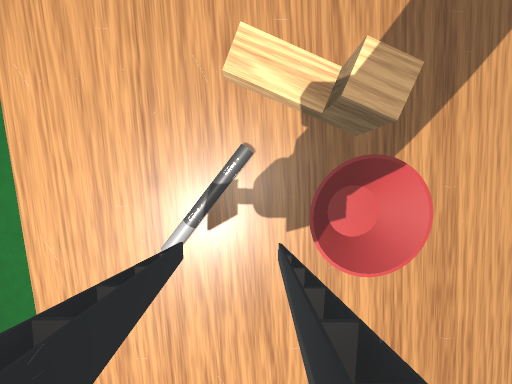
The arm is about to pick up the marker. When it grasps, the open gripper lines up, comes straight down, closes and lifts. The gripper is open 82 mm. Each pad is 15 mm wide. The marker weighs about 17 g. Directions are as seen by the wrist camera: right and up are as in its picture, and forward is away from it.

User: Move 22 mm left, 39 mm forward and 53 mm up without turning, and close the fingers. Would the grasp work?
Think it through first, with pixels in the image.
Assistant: Open fingertips: (176, 189) and (253, 191)
Their height above the table: 6 mm
Way in: clear.
The fingers overlap it by 11 mm from their tips.
Width at the pads: 30 mm
Once gripped, the pads press on it head-on.
Weight: about 17 g
Center of mass: (206, 201), 15 mm horizontally from the middle of where it's gripped
The pads can hold that.
Answer: Yes

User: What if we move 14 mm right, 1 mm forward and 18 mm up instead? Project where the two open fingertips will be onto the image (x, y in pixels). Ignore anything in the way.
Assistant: (199, 228) and (293, 230)

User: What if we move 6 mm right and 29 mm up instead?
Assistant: (190, 216) and (285, 217)

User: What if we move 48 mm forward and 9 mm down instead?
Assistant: (199, 245) and (273, 246)

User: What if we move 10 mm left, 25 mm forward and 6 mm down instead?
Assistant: (183, 247) and (265, 248)
